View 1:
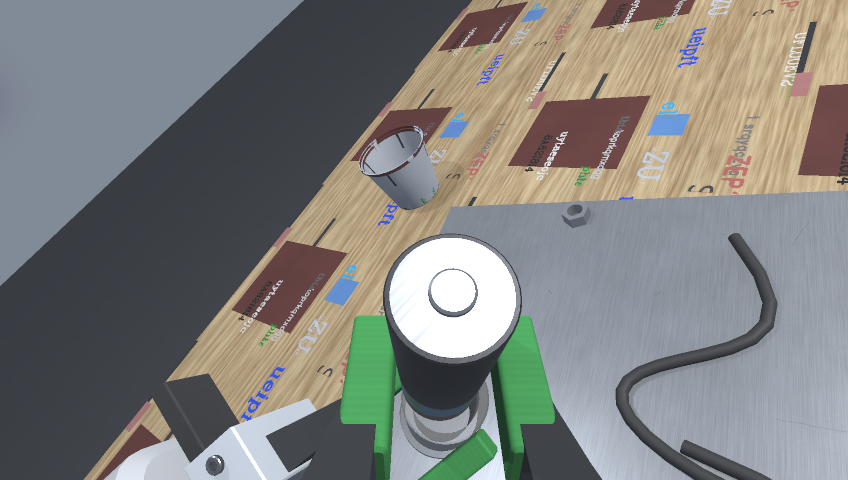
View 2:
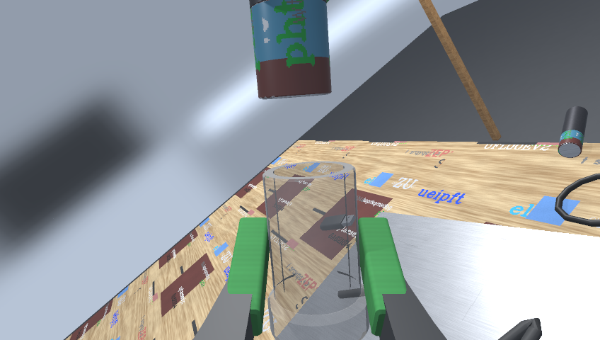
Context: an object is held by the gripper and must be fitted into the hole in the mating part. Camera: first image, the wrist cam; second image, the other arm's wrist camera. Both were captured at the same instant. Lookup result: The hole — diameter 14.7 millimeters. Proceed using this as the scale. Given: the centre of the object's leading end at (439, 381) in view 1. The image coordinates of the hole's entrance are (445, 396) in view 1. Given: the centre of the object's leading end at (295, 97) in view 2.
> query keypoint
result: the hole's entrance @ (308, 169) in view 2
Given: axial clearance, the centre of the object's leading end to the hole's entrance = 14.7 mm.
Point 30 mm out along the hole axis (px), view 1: (452, 369)
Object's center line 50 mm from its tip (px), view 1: (452, 294)
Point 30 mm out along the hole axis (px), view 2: (297, 14)
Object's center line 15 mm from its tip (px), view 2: (289, 15)
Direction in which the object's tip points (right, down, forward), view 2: [0.08, 0.98, 0.19]
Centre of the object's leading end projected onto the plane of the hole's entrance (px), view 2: (300, 170)
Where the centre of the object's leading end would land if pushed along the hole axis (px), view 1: (437, 393)
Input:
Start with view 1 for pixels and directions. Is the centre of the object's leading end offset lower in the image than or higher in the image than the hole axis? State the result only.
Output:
Higher
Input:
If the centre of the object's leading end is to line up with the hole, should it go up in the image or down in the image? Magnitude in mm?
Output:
Down, 1 mm
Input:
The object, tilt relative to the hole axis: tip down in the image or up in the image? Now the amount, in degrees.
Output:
0.0 degrees
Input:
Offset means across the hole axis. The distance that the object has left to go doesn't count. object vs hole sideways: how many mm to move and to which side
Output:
2 mm, right
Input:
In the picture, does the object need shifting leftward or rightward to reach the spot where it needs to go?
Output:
It needs shifting rightward.
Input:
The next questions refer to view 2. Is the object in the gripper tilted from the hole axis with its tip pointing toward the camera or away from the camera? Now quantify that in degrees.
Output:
0.0 degrees
